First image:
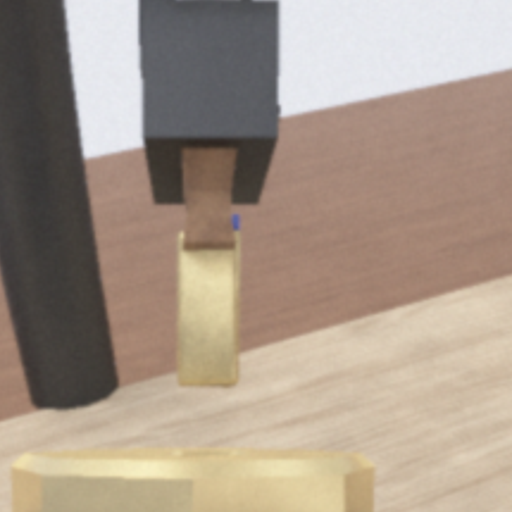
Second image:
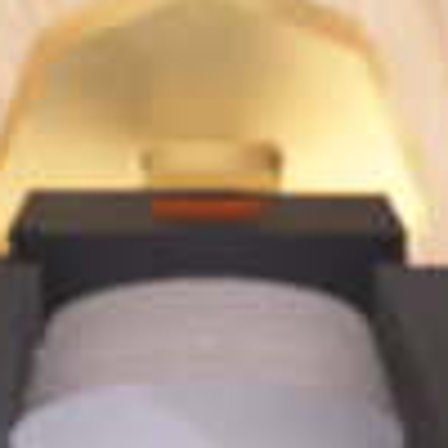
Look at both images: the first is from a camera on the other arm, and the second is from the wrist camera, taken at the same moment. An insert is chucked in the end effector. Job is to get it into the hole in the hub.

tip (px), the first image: (207,385)
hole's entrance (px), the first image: (207,453)
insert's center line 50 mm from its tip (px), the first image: (208,85)
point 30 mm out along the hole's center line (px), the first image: (208,278)
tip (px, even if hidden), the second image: (208,208)
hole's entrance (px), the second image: (209,188)
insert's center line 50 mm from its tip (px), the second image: (208,319)
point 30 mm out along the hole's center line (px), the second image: (211,241)
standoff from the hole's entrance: 12 mm
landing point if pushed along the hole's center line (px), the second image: (207,189)
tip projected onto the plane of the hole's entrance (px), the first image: (207,453)

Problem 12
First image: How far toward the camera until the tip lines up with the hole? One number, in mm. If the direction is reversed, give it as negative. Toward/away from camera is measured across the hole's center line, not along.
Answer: 0
